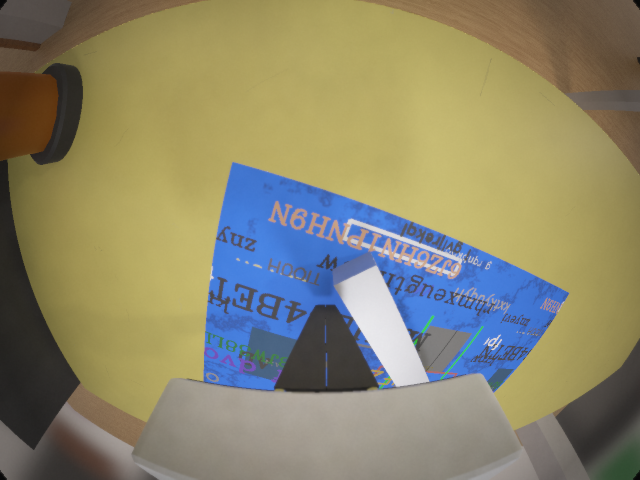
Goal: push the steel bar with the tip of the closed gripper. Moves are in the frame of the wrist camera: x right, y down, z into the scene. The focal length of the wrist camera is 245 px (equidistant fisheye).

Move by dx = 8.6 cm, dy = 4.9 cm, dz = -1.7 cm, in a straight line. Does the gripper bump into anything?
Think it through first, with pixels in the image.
Path of the gripper's tip: [325, 307] to [450, 372]
Height above the table: 0.6 cm to 3.8 cm
After 1.2 cm, a finger hits the steel bar at [356, 321].
Answer: Yes
